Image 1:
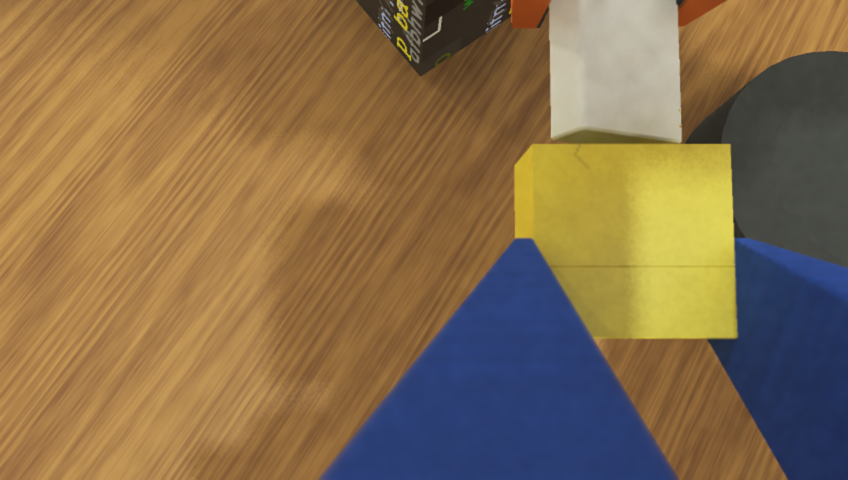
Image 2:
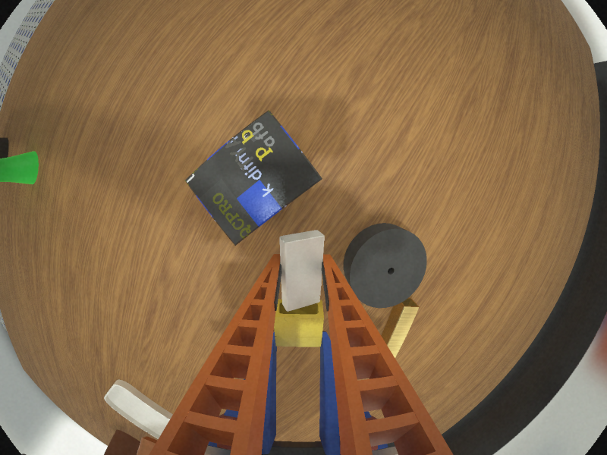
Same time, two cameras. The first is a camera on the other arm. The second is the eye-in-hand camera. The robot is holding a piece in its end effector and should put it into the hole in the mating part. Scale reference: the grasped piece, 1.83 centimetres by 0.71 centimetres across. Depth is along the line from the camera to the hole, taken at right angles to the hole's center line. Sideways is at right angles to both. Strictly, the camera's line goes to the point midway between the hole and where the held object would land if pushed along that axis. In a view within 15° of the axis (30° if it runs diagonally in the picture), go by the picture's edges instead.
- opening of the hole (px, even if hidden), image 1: [612, 155]
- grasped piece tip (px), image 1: [617, 141]
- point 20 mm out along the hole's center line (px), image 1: [609, 14]
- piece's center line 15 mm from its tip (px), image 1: [614, 37]
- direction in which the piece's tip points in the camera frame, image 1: [0.00, 1.00, -0.06]
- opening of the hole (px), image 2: [298, 308]
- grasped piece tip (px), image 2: [301, 302]
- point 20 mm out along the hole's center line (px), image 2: [298, 276]
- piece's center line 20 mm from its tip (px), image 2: [301, 270]
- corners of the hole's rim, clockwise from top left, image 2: [279, 302], [317, 302], [318, 314], [278, 313]
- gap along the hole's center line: 2.3 mm
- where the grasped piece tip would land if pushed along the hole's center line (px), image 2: [301, 306]
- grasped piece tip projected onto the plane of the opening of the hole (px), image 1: [617, 158]

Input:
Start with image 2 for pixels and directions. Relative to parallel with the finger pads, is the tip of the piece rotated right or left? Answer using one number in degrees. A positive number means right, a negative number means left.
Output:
-0.5

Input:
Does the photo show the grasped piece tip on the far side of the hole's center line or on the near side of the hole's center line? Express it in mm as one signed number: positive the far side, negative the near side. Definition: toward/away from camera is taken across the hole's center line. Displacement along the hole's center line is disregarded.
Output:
1.5

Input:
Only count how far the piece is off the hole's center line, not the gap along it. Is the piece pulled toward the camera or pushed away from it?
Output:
pushed

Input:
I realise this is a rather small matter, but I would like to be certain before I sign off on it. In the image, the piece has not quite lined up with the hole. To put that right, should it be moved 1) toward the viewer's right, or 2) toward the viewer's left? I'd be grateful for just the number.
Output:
2

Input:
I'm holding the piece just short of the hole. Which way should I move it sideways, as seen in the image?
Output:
Left.

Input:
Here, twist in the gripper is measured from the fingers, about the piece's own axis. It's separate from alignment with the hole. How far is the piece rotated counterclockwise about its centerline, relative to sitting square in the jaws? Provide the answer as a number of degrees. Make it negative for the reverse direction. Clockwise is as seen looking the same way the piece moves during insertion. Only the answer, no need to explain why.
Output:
24.6

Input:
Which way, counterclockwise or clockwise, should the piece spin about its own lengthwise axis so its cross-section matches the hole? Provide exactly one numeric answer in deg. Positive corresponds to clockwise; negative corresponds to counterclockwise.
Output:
24.6
